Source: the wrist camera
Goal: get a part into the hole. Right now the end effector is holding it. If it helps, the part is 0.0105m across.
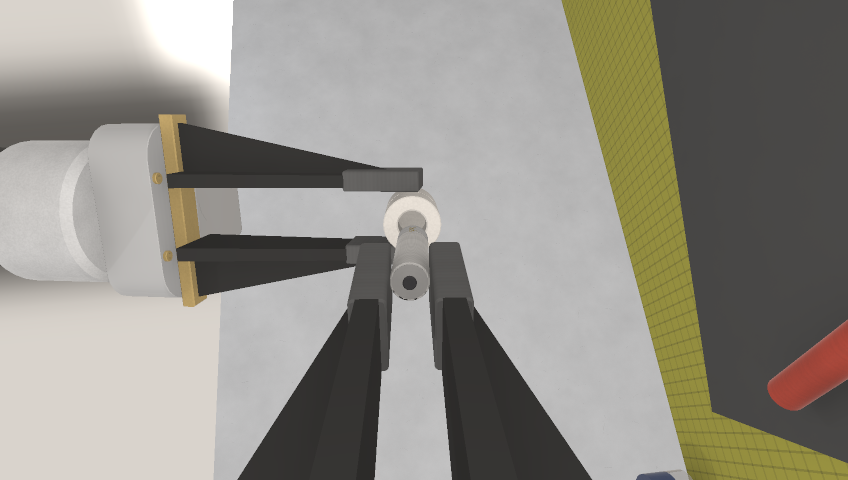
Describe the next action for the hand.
It's lined up and straight, so guide it straight in.
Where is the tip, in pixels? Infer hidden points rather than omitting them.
(412, 240)
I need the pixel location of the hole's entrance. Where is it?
(412, 225)
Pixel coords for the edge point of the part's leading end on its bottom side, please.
(412, 254)
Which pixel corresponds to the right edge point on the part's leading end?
(427, 240)
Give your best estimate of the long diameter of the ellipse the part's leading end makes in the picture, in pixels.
29 px
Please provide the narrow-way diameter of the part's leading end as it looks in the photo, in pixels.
28 px
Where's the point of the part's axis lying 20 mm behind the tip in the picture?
(411, 256)
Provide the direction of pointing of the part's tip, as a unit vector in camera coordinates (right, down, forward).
[0.00, -0.25, 0.97]
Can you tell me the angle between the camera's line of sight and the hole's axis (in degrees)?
12°
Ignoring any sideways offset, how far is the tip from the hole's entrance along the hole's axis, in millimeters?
Unclear from nearly end-on: roughly 16 to 36 mm. A look from the side would help.
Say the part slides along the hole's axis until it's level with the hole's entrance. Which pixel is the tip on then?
(412, 225)
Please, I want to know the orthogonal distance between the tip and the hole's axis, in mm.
0 mm
